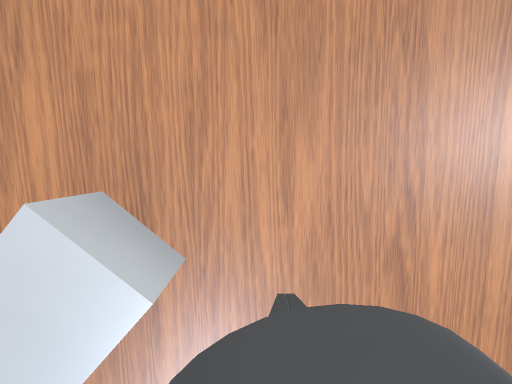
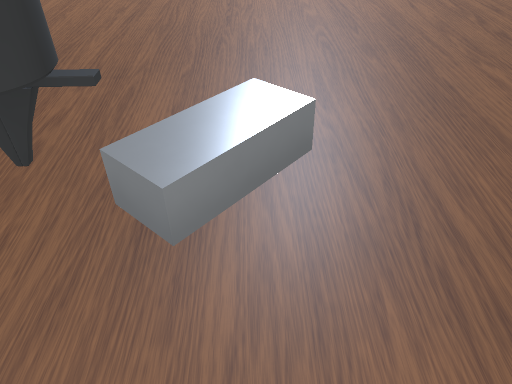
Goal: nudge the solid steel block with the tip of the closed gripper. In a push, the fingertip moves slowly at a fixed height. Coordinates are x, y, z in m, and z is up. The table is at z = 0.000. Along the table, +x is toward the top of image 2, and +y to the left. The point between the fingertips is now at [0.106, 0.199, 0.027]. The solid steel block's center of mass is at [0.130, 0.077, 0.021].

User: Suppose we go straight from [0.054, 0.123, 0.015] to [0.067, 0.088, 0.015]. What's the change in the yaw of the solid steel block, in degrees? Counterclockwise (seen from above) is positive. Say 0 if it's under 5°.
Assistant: 16
